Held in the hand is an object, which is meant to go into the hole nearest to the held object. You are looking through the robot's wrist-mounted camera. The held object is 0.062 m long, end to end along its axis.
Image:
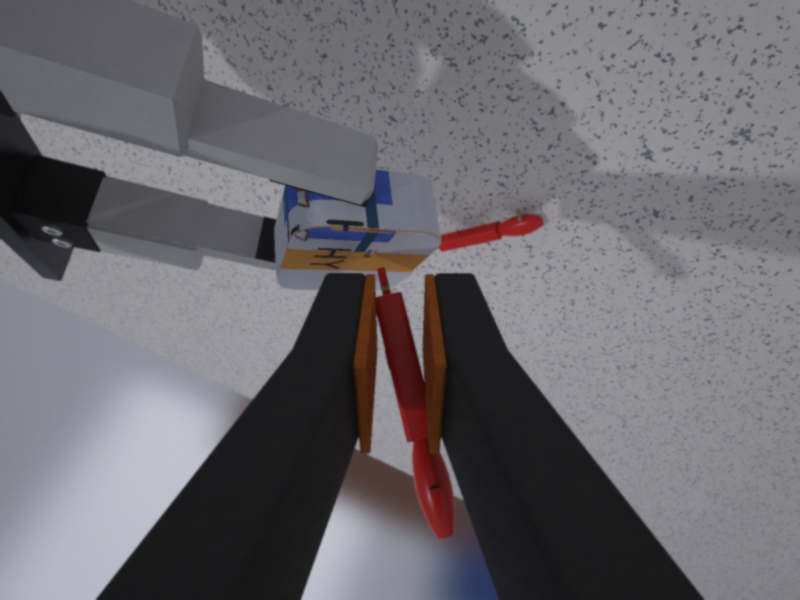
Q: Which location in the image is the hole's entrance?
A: [369, 253]

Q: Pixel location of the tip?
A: [380, 270]

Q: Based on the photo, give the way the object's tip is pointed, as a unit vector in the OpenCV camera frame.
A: [-0.24, -0.95, 0.22]

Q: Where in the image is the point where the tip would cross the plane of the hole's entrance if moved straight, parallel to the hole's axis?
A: [378, 250]

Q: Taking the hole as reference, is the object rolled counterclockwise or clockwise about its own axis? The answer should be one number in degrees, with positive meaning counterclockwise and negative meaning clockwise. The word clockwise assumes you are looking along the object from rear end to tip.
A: 22

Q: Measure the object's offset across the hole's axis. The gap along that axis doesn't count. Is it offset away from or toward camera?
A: Toward

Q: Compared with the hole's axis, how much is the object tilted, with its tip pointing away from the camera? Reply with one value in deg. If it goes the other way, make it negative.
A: -3

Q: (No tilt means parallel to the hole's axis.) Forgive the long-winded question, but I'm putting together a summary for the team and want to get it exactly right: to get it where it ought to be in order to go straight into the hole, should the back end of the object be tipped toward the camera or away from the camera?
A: Toward

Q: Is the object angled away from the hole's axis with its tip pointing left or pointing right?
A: left

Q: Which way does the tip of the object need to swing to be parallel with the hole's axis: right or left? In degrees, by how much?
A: 7° right
